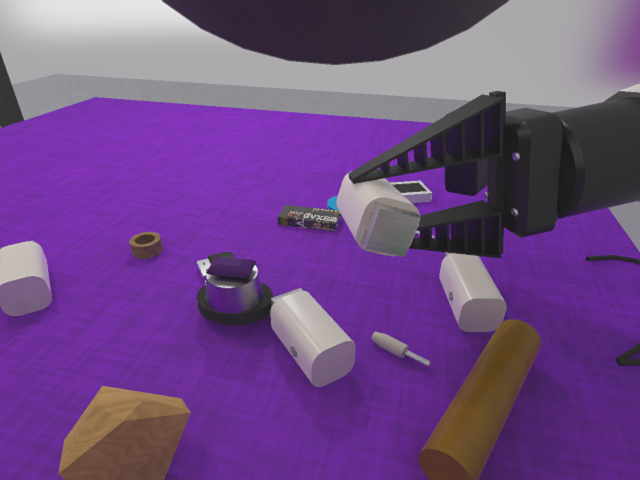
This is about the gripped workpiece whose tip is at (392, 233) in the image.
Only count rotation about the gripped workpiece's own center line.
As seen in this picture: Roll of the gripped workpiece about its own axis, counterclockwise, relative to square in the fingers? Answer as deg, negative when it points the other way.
-26

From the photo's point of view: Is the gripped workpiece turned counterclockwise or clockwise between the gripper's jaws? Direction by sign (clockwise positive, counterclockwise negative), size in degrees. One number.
+26

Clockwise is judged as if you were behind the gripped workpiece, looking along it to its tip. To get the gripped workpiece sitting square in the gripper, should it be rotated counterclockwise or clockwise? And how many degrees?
clockwise, 26°

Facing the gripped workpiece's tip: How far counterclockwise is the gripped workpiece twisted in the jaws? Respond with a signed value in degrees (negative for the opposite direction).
-26
